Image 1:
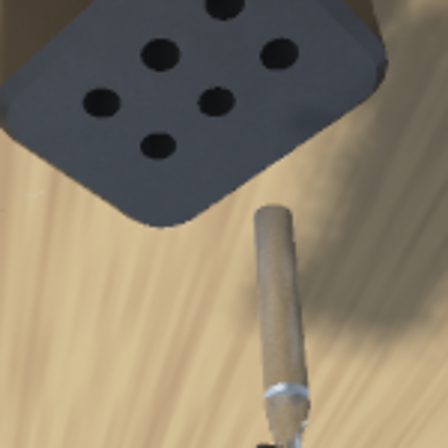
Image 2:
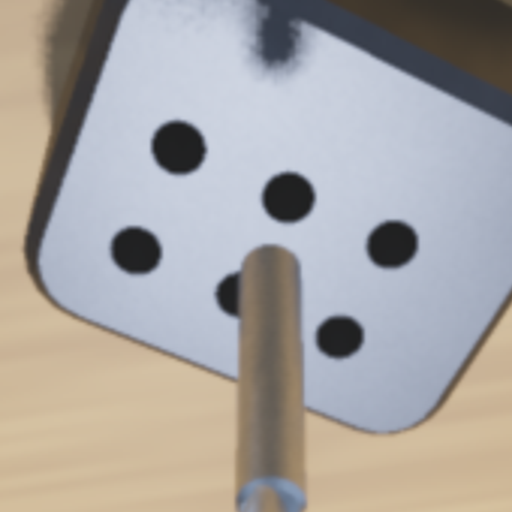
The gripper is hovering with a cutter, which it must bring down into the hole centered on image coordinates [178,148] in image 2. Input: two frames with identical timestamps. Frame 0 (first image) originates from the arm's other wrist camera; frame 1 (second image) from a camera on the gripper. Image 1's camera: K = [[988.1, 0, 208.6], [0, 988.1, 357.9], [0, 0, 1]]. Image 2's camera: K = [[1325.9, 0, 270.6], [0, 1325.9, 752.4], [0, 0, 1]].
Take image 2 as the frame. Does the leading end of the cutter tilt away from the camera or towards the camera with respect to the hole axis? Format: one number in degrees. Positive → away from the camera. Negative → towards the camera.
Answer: -4
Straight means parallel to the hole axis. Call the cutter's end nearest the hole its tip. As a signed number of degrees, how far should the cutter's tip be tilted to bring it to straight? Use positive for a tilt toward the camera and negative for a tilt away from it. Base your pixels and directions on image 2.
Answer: -4°
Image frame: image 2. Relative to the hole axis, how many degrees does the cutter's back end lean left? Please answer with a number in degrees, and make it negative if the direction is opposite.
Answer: -1
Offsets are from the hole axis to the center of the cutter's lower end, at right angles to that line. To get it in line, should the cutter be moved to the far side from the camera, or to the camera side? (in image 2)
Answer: To the far side from the camera, 1.1 mm.
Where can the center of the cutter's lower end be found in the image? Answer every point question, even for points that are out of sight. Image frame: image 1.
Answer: (272, 215)
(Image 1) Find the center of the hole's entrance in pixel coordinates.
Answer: (279, 54)
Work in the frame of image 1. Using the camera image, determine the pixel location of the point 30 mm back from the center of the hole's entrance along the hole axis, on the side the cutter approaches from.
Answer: (310, 211)
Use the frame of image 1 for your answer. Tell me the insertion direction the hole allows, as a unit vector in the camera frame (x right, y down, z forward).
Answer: [-0.08, -0.81, 0.58]
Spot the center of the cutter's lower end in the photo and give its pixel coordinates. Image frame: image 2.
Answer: (270, 267)
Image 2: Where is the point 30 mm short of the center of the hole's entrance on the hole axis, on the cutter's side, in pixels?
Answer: (160, 320)
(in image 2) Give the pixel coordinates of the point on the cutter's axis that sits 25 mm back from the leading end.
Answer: (270, 467)
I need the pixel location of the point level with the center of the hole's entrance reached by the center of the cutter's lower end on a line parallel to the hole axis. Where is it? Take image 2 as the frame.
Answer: (272, 145)
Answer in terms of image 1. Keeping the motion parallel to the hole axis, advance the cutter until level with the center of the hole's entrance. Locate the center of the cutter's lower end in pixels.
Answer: (253, 103)
